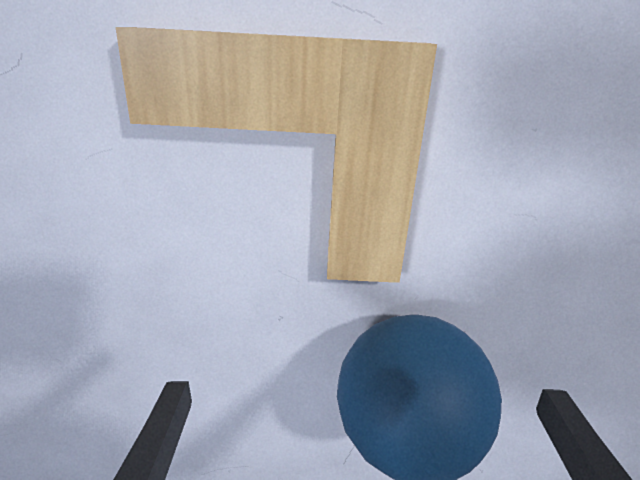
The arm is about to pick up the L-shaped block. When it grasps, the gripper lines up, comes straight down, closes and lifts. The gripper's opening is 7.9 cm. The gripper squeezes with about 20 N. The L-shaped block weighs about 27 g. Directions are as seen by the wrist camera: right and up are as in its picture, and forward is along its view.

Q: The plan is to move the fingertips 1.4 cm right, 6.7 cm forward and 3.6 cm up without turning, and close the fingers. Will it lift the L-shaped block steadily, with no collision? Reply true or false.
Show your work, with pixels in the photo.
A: Open fingertips: [280, 235] and [484, 239]
Their height above the table: 0.2 cm
Way in: clear.
The fingers overlap it by 0.8 cm from their tips.
Width at the pads: 2.7 cm
Once gripped, the pads press on it head-on.
Weight: about 27 g
Center of mass: [314, 133], 4.4 cm horizontally from the middle of where it's gripped
The pads can hold that.
Answer: true
